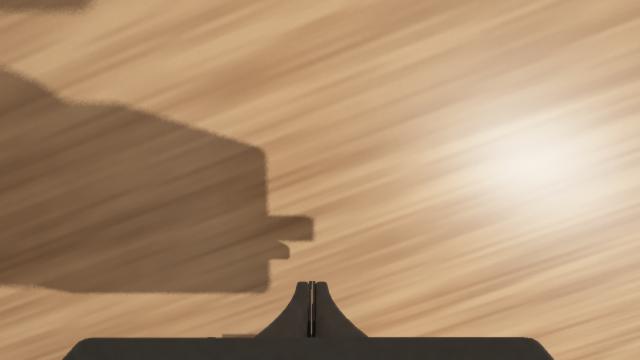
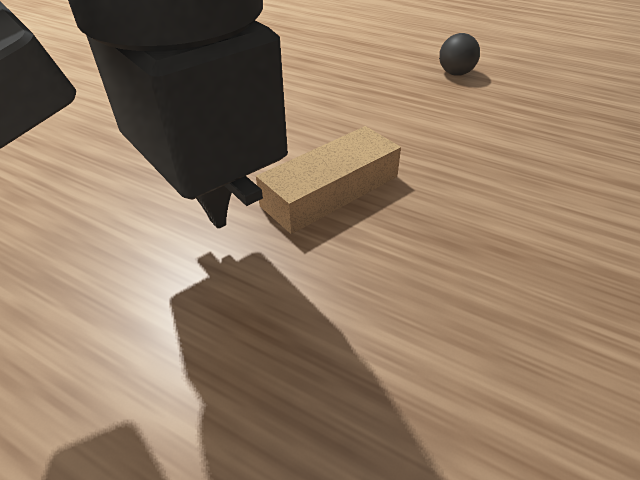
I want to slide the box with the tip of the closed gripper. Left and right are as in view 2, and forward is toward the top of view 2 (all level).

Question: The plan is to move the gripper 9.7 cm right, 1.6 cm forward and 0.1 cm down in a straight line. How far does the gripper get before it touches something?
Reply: About 3.7 cm
